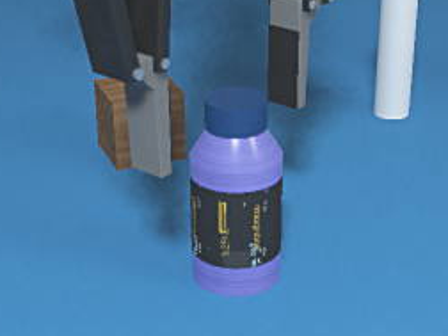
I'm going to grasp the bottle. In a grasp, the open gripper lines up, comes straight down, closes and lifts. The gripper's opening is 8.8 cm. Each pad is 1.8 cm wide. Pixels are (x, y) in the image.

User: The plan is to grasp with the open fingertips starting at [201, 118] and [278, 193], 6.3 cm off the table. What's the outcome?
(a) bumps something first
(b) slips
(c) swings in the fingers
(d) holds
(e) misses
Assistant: d
